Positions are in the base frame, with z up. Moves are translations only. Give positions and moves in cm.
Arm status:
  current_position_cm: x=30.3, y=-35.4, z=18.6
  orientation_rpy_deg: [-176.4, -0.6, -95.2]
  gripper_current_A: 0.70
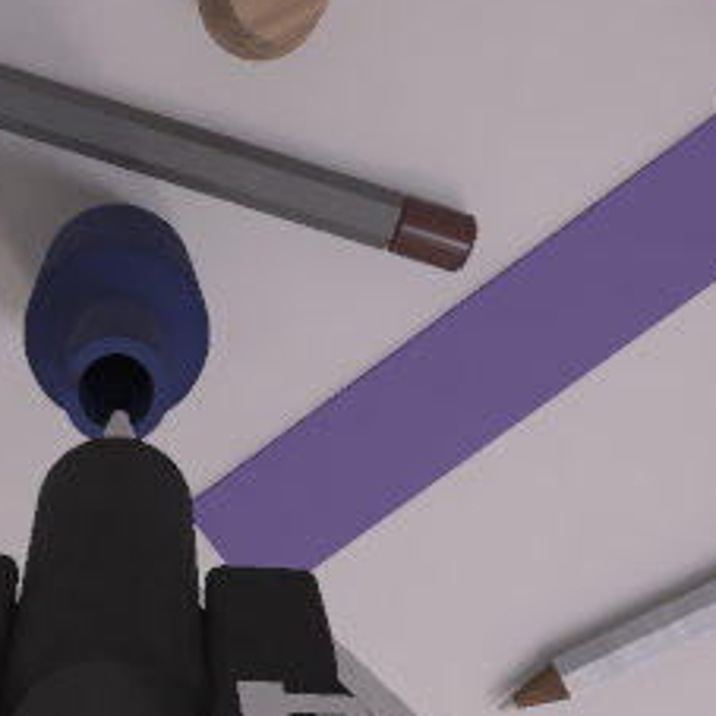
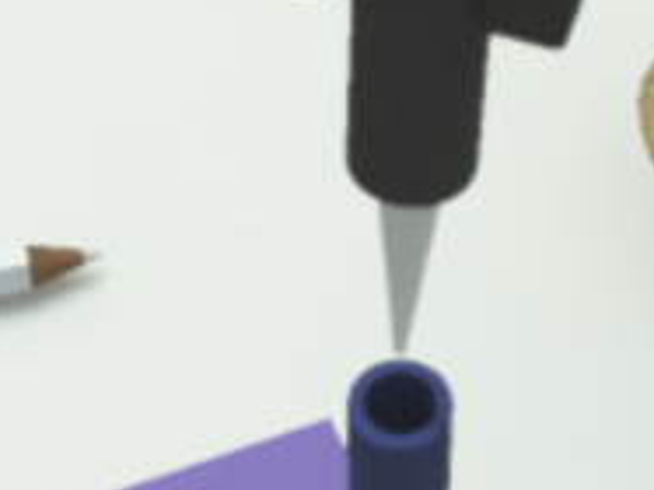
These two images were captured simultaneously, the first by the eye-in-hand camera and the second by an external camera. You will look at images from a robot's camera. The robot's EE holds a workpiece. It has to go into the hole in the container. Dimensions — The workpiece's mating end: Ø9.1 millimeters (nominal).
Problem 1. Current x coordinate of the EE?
30.3 cm
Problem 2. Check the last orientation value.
[-176.4, -0.6, -95.2]
